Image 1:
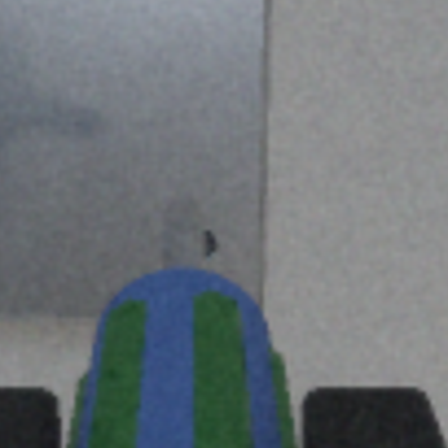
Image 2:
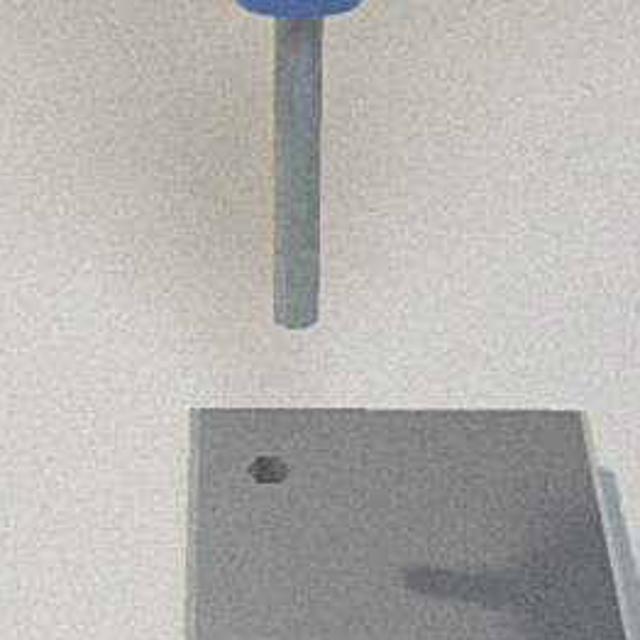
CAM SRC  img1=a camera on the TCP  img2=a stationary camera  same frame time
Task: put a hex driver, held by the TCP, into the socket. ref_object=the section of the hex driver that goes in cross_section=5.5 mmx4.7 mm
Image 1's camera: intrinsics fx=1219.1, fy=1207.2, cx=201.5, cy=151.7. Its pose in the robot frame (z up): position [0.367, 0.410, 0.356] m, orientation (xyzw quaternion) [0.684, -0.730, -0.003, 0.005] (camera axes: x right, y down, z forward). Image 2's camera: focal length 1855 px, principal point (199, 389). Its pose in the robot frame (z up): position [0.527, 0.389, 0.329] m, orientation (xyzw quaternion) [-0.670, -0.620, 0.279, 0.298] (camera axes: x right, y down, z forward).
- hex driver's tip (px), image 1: (184, 212)
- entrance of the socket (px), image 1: (200, 245)
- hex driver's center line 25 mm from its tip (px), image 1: (183, 285)
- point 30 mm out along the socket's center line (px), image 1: (200, 263)
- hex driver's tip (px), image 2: (296, 322)
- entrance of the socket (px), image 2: (268, 470)
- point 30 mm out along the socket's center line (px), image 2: (274, 296)
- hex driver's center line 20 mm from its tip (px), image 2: (297, 162)
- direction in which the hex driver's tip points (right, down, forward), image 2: [0.01, 0.91, 0.41]
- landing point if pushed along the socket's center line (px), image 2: (288, 509)
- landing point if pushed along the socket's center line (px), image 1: (186, 200)
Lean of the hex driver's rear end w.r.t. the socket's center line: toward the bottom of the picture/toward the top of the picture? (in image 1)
down
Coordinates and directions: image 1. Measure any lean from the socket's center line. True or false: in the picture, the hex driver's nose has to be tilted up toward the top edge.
False
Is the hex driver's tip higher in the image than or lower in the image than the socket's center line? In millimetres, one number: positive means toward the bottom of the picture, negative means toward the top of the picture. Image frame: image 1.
-7
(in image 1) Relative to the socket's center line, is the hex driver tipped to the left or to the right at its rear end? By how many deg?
0 degrees
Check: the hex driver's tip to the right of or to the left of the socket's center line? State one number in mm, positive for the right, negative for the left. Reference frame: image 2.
3
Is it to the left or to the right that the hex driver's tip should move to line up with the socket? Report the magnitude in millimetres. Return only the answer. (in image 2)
3 mm left
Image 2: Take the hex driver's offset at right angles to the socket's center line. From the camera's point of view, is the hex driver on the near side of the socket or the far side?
The near side.
